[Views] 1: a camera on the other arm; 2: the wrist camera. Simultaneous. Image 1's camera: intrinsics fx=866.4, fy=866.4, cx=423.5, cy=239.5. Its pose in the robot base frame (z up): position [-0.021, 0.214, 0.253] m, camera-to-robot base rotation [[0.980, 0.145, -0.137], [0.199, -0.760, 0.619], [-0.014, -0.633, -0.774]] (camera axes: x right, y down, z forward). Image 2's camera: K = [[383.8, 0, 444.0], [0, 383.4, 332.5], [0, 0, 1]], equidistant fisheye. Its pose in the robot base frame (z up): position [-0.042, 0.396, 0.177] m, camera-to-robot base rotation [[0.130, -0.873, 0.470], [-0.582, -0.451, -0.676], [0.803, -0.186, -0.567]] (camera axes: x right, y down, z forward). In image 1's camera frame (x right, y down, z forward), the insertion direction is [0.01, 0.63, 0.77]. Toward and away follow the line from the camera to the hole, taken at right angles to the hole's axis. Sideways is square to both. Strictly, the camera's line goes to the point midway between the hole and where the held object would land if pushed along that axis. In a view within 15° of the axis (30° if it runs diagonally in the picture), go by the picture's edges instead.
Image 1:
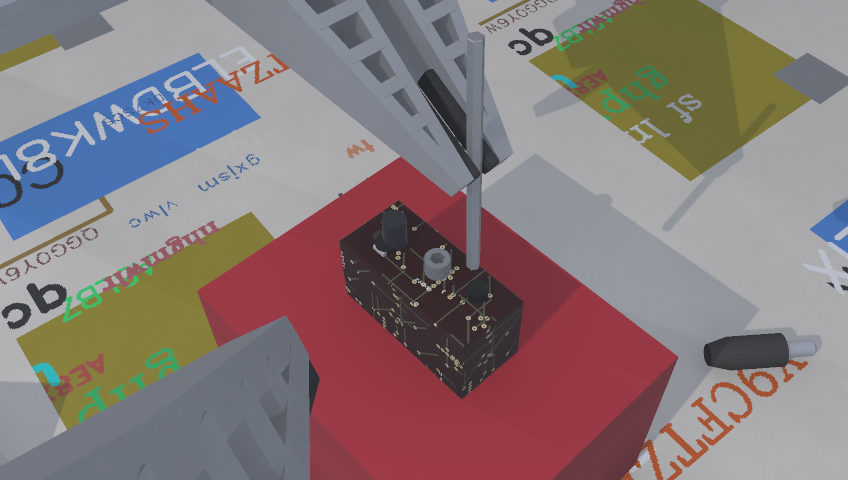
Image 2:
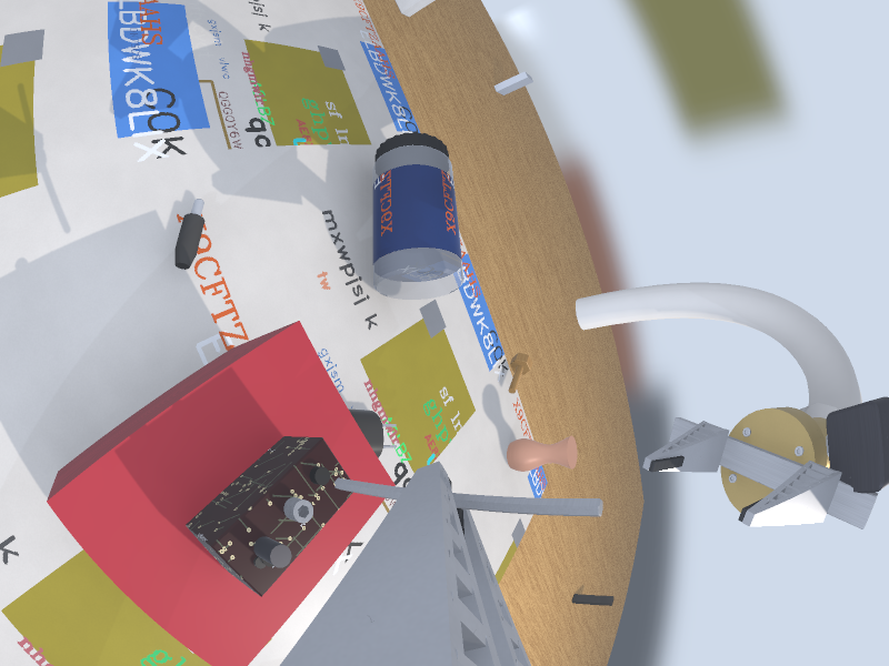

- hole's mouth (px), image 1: (437,258)
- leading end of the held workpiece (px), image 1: (473,265)
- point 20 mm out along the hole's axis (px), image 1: (437,201)
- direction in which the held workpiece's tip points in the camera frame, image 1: [0.04, 0.63, 0.78]
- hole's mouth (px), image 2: (303,511)
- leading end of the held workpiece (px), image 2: (338,483)
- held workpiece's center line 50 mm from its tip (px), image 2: (521,505)
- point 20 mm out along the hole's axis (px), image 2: (353,525)
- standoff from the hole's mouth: 5.8 mm
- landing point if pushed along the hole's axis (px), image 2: (325,481)
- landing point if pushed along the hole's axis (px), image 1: (472,280)
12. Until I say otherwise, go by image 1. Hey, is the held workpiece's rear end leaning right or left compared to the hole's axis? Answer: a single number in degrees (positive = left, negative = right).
1
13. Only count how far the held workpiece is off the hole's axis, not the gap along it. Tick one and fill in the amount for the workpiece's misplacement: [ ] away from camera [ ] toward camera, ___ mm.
Toward camera, 6.4 mm
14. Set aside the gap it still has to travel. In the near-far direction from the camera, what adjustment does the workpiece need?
Move it farther from the camera.
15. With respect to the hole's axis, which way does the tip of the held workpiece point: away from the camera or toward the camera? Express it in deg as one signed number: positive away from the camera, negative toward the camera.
1
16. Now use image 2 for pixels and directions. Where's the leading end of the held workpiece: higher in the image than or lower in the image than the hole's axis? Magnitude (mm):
higher, 9.2 mm
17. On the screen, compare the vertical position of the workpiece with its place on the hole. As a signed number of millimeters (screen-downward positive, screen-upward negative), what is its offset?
-9.2 mm
